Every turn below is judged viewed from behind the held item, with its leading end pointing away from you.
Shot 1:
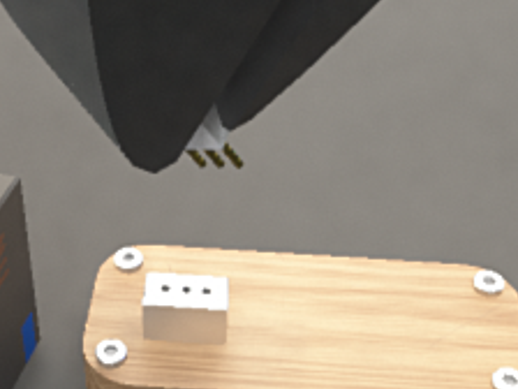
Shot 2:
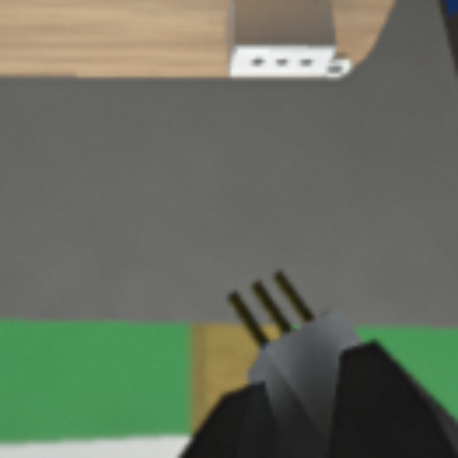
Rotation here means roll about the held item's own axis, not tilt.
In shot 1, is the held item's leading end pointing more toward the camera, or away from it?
away

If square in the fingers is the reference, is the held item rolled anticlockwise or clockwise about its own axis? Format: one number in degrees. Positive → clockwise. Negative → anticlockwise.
-19

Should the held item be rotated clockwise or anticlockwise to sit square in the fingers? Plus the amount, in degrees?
clockwise, 19°
